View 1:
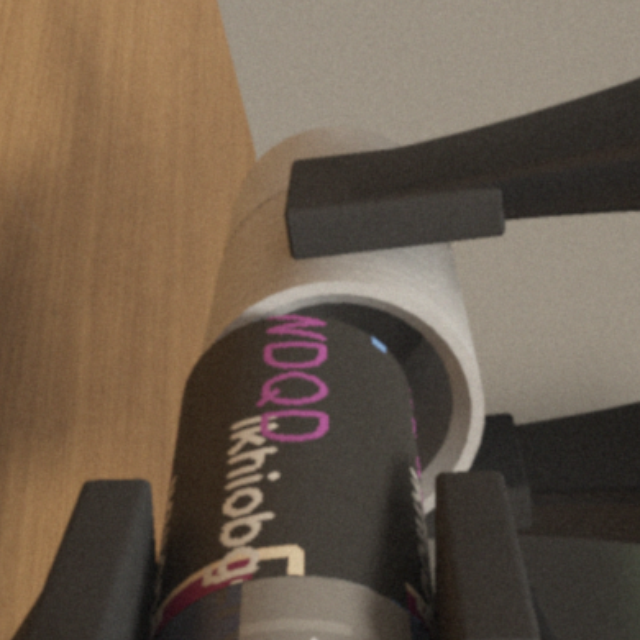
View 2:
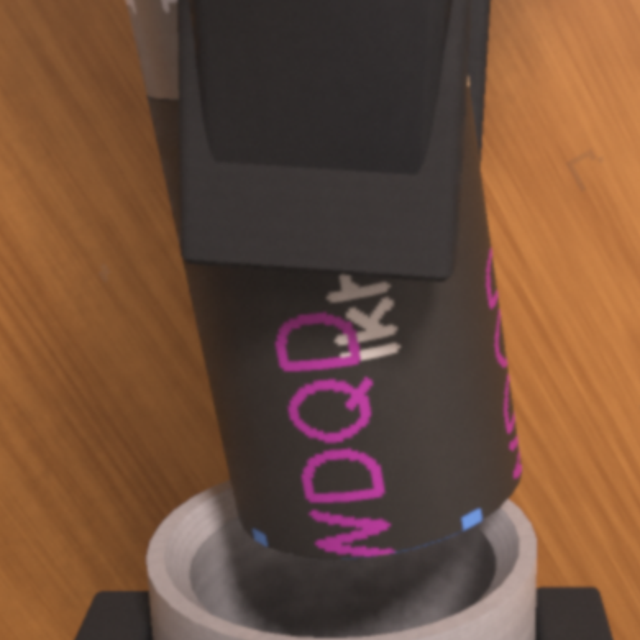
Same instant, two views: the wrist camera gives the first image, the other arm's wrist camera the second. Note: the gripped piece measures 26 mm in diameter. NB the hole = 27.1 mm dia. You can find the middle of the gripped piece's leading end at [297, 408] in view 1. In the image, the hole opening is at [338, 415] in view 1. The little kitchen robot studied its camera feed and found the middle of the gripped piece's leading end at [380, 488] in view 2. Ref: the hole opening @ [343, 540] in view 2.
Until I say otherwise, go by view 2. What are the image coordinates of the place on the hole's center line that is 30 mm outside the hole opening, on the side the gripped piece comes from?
[333, 209]
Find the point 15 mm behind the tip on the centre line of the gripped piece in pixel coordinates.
[353, 334]
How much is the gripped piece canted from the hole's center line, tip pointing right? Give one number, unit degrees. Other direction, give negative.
8.2
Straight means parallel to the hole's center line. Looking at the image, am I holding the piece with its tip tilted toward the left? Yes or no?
No
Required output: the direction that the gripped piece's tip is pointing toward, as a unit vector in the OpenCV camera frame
[0.15, 0.94, 0.31]
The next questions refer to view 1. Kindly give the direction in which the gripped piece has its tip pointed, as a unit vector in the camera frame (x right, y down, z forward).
[-0.05, -0.46, 0.88]
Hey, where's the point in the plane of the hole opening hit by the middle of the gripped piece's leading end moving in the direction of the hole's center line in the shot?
[298, 395]
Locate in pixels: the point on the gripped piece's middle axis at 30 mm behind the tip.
[294, 611]
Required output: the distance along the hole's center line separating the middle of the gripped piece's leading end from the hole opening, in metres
0.0030 m
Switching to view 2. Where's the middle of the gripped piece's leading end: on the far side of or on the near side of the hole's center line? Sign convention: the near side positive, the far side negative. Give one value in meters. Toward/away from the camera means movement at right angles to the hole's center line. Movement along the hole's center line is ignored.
-0.0041
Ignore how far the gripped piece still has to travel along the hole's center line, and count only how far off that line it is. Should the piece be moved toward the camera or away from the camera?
toward the camera
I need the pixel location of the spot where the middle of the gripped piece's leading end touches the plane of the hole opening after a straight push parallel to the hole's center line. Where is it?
[380, 517]
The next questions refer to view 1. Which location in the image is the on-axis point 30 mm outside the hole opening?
[338, 579]
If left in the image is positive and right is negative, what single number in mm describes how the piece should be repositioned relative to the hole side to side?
-4.7 mm
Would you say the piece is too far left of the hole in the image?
Yes
